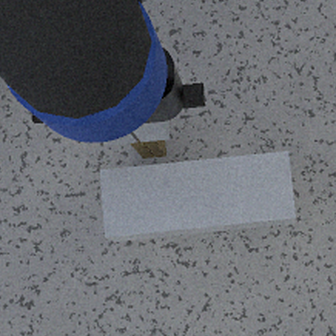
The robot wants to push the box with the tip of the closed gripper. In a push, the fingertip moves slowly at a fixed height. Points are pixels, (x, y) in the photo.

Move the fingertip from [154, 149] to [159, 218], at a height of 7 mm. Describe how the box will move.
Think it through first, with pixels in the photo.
In the photo, it goes mostly down.
The center of mass is at [199, 197].
The push's line passes left of the center of mass.
Pushing down, left of the center of mass, turns it counterclockwise.
Answer: It slides, and turns counterclockwise by about 30° (seen from above).
